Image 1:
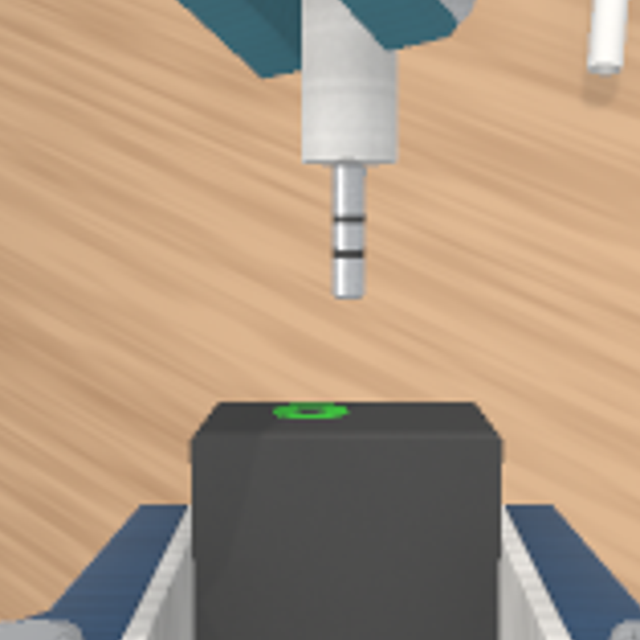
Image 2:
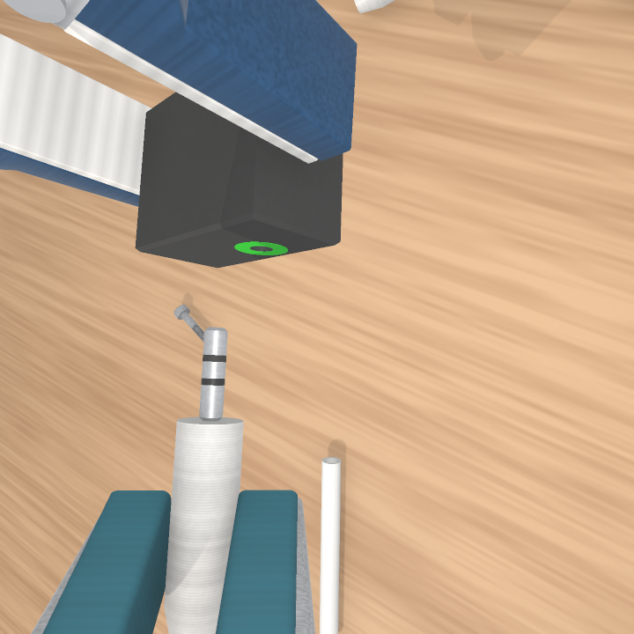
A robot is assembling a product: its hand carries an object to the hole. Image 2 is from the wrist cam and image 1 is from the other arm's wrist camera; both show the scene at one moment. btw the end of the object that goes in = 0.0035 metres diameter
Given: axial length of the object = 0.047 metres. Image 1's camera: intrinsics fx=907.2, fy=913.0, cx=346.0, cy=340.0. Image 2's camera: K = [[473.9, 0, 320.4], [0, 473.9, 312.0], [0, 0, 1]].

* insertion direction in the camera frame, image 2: [0.03, -0.99, 0.11]
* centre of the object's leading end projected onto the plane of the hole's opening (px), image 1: x=348, y=419
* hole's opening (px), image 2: x=261, y=248
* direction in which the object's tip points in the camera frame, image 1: [0.00, 0.99, 0.12]
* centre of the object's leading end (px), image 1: x=348, y=299
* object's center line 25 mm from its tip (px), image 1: x=349, y=51
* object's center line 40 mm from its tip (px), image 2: x=199, y=603
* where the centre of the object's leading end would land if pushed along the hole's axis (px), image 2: x=221, y=246
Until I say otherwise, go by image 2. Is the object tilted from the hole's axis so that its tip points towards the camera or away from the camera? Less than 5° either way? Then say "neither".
neither
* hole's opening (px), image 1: x=310, y=411
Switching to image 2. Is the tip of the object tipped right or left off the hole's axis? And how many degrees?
right, 0.1°
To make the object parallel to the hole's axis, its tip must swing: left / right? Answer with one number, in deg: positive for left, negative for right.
+0.1
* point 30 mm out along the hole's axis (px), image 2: x=251, y=442
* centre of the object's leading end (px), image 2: x=216, y=327
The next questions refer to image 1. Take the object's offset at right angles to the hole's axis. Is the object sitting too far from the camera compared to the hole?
No
